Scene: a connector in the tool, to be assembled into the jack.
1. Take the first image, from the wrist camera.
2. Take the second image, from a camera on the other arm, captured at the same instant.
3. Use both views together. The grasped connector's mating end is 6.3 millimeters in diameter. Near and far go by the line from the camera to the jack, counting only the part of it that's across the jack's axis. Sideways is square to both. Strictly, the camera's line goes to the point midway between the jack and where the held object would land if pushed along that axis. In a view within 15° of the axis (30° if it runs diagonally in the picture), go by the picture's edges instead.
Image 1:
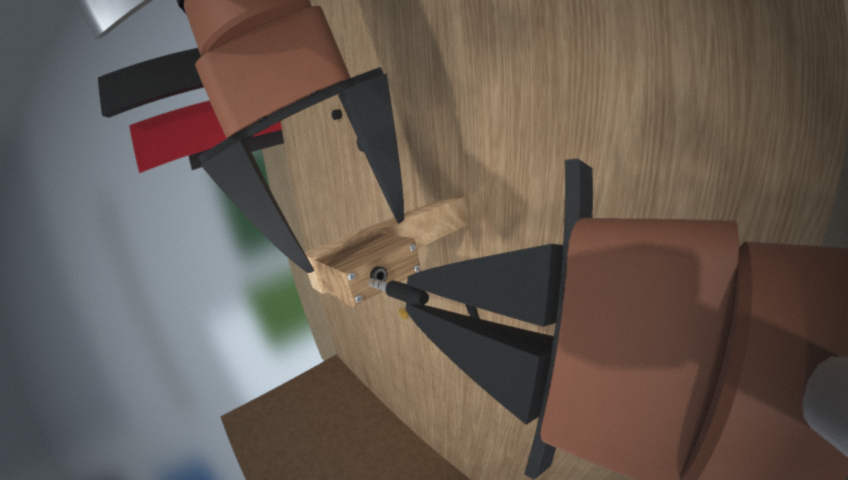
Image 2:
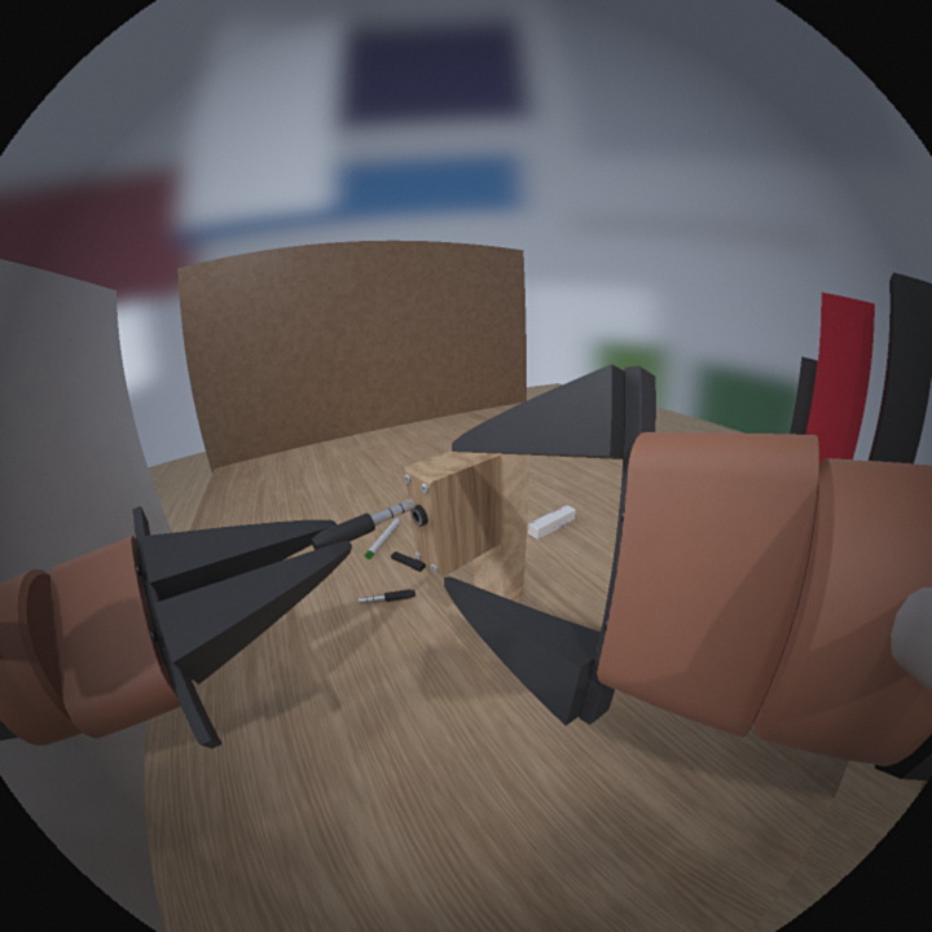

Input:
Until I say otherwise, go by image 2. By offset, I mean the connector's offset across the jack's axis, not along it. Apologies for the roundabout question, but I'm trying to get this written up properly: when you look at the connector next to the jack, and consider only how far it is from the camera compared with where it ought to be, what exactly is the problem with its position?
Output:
It's too close to the camera
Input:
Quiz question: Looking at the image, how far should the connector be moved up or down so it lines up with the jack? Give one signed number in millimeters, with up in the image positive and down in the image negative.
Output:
-7.9 mm
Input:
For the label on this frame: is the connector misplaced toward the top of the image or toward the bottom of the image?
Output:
Top
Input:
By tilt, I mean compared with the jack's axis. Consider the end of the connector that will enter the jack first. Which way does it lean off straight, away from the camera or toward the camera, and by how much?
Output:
Away from the camera, 5.9°
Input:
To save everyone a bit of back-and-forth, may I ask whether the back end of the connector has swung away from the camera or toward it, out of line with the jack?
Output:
Toward
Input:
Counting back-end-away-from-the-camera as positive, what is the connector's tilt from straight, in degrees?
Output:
-5.9 degrees
